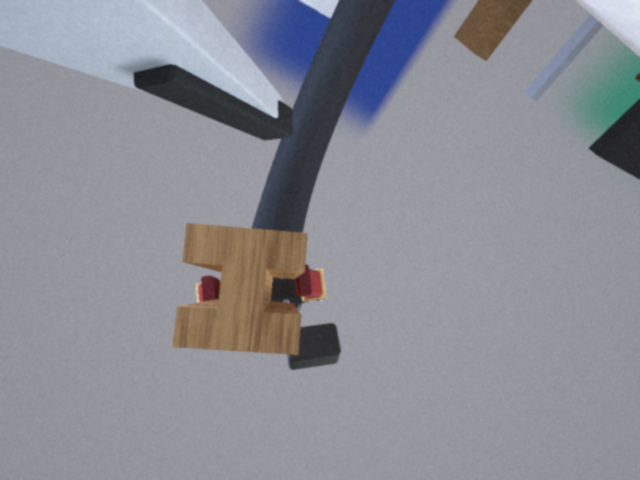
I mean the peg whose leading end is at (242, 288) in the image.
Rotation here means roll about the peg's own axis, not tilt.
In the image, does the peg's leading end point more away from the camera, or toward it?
Toward
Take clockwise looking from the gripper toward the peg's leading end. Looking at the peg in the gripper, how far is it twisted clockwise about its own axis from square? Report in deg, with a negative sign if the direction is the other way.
-11
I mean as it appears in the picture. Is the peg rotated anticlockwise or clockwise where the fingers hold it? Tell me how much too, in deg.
Clockwise, 11°
